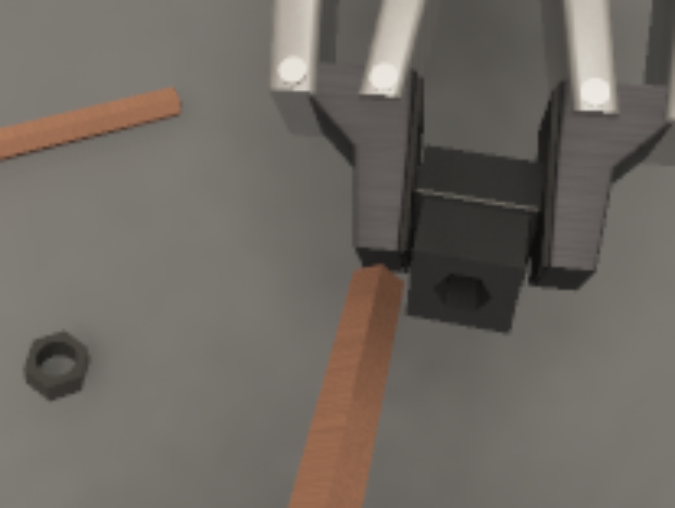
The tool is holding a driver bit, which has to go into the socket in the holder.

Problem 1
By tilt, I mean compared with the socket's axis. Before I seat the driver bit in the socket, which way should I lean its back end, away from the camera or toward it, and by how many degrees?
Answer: Away from the camera, by 15 degrees.

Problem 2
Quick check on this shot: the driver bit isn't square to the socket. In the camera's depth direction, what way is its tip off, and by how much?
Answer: Away from the camera, 15°

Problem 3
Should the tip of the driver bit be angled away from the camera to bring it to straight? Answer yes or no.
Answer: no

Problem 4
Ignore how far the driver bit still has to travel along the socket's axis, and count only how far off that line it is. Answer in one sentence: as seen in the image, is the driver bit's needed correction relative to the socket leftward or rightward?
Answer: Its needed correction is rightward.

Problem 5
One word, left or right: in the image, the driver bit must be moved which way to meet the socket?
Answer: right

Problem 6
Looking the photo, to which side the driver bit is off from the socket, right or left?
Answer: Left

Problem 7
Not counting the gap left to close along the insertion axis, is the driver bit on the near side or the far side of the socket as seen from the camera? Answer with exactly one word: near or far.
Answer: near

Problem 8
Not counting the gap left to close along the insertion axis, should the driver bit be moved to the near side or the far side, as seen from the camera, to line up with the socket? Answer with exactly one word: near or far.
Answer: far

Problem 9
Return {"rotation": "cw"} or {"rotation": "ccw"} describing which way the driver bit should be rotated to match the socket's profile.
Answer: {"rotation": "cw"}

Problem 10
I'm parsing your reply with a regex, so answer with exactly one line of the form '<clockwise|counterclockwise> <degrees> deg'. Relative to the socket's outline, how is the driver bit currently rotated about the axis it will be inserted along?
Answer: counterclockwise 24 deg

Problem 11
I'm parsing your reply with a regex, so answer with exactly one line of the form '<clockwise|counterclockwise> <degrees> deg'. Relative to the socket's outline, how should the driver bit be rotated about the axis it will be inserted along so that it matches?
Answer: clockwise 24 deg
